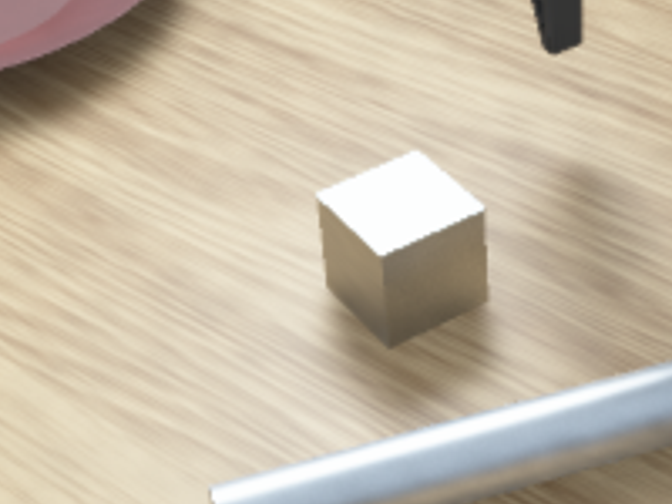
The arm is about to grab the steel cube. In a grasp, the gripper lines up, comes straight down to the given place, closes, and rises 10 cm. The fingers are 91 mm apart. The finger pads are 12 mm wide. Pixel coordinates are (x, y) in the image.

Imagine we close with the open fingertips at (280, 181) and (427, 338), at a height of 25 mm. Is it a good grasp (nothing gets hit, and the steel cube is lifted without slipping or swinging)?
Yes
